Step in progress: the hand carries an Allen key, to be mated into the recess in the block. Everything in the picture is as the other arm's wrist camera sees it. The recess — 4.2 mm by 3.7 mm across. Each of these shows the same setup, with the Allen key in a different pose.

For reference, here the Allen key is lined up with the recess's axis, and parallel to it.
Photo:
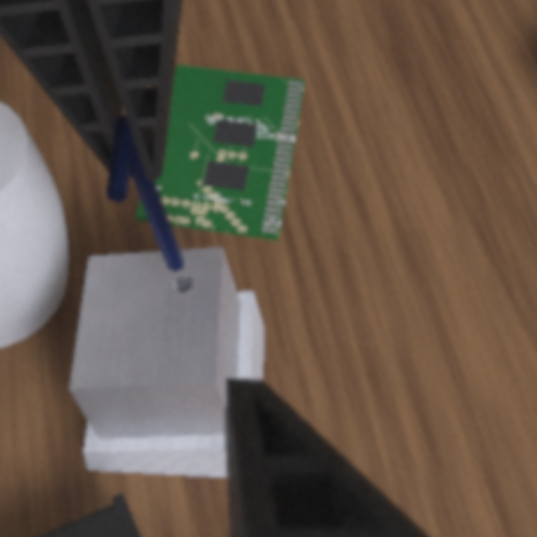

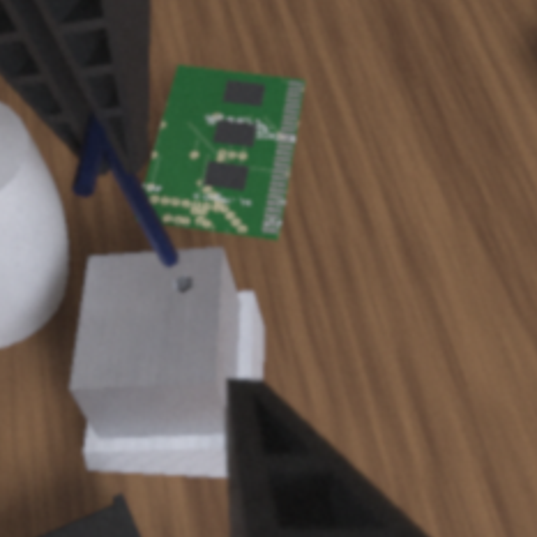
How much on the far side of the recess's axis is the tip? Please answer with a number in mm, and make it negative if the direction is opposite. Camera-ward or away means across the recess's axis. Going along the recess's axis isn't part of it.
-1.7

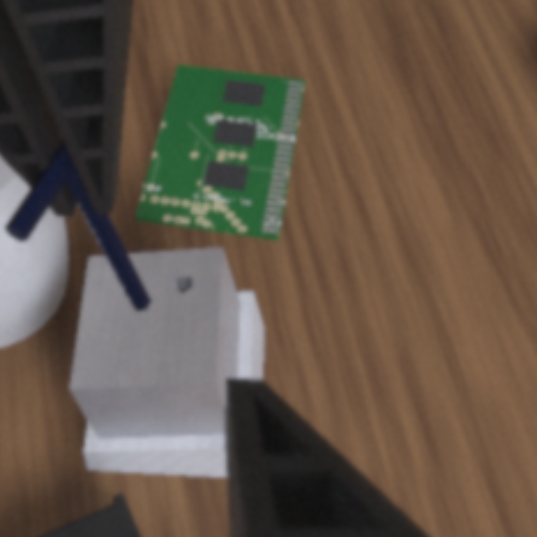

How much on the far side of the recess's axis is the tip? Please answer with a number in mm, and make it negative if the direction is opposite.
-18.4

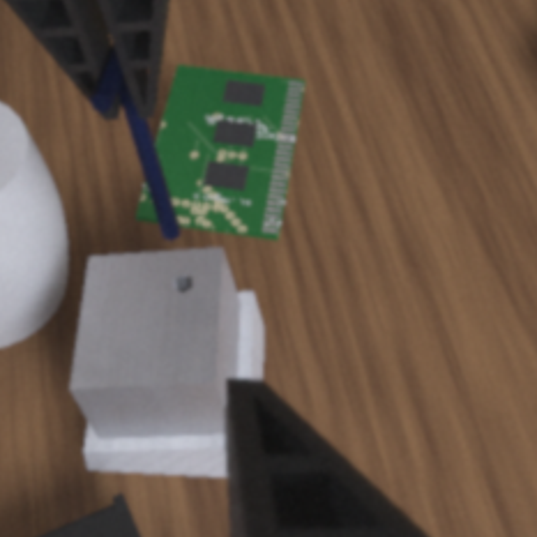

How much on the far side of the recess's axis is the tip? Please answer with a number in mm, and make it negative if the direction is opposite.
-0.4
